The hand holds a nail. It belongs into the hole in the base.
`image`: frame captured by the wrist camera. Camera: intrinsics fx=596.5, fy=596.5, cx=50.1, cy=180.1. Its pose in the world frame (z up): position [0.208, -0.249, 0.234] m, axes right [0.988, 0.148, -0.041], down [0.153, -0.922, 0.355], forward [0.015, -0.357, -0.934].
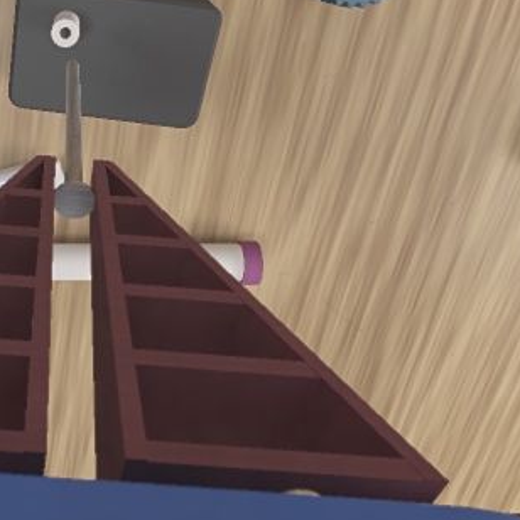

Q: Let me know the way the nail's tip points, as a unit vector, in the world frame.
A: [-0.04, 0.19, -0.98]
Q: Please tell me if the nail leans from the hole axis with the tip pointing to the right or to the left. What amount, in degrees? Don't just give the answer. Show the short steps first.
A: Tip at (72, 59)
50 mm back along its center line: (73, 147)
If it were straight, that would be at (67, 126)
The difference has a component of 6.2 px to the right
At about 4.97 px/mm, that's 6.2 / 4.97 = 1.2 mm
Its tail end leans asin(1.2 / 50) = 1° that way, so its tip points to the left
Final answer: Left, 1°
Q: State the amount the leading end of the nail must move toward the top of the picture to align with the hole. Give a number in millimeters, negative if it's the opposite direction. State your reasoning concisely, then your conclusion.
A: Tip at (72, 59), hole at (65, 33)
Gap along the axis ≈ 26.0 mm
Pushed straight in, it lands at (74, 36)
Its miss has a component of 3.3 px toward the bottom of the picture
Scale that way ≈ 3.21 px/mm
Offset = 3.3 / 3.21 = 1.0 mm
Final answer: 1.0
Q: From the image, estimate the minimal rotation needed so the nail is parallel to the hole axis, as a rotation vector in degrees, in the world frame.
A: [-5, -2, 0]
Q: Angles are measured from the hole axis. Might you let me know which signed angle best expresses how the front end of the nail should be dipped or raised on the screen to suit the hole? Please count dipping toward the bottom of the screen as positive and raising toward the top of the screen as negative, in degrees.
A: +5°
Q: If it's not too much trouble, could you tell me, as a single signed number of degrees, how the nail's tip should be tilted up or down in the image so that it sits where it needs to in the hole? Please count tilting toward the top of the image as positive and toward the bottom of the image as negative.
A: -5°
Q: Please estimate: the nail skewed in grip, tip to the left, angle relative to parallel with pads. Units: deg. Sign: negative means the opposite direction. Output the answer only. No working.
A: 0
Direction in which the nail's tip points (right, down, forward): [0.03, -0.53, 0.85]
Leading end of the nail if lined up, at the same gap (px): (62, 55)
